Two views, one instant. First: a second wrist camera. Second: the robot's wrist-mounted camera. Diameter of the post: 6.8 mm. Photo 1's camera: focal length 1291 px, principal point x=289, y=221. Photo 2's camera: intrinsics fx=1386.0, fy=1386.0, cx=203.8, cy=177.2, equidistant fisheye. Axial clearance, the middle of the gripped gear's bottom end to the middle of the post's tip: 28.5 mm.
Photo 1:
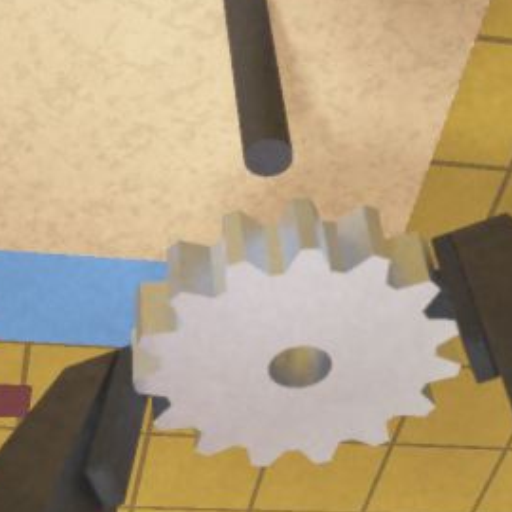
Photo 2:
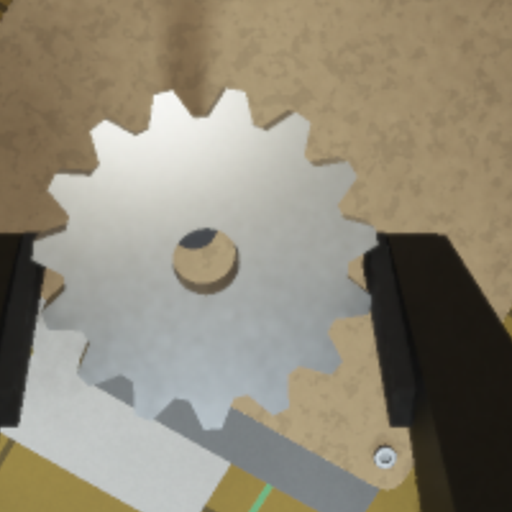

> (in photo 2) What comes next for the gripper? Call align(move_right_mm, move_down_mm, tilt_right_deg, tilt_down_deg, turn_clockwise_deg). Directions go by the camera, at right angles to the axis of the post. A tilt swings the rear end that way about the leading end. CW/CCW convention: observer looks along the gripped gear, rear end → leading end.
align(0.0, 0.3, 0, 0, 0)
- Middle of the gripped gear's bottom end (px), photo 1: x=292, y=316
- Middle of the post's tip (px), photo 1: x=268, y=158
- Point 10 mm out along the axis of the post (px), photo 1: x=275, y=208
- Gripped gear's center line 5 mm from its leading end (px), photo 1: x=297, y=348
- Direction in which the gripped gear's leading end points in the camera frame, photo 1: [-0.11, -0.69, 0.72]
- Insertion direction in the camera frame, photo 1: [-0.11, -0.69, 0.72]
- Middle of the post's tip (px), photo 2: x=193, y=224
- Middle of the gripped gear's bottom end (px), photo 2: x=203, y=251
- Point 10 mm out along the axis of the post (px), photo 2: x=196, y=234
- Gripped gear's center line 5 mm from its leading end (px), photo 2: x=205, y=257
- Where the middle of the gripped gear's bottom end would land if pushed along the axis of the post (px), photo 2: x=193, y=222
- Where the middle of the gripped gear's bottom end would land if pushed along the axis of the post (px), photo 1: x=269, y=159
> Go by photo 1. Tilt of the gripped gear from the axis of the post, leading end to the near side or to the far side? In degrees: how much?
0°
